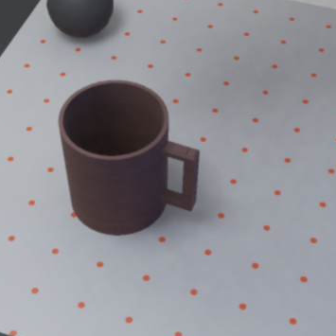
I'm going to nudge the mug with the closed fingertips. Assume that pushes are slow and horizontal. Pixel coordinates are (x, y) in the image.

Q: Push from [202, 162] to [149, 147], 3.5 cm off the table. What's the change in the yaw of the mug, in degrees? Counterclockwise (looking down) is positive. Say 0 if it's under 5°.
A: 30
